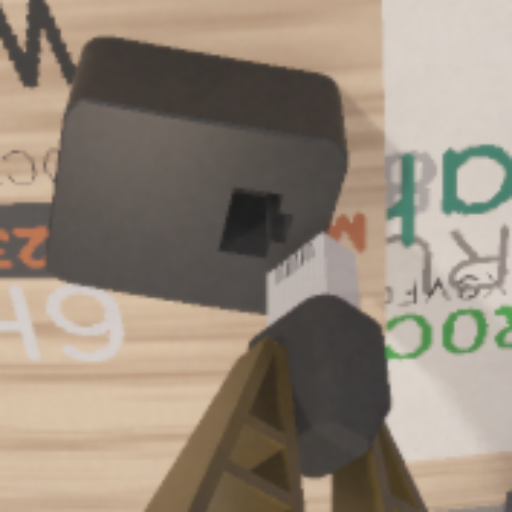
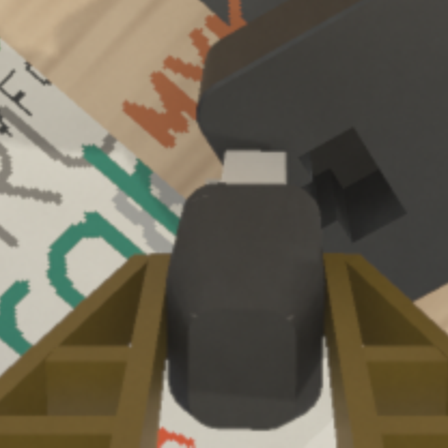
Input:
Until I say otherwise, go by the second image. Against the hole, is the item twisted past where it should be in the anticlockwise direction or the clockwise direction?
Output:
clockwise
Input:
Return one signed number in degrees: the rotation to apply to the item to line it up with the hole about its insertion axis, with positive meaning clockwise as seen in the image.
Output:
-31
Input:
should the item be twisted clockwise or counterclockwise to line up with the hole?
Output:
counterclockwise
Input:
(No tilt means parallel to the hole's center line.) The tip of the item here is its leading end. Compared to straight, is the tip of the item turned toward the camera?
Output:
No
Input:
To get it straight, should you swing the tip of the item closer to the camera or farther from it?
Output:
closer
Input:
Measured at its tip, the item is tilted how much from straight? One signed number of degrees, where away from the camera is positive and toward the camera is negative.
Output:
+2°
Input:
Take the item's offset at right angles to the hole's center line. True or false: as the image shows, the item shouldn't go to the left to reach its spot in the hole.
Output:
True
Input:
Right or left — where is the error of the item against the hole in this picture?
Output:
Left
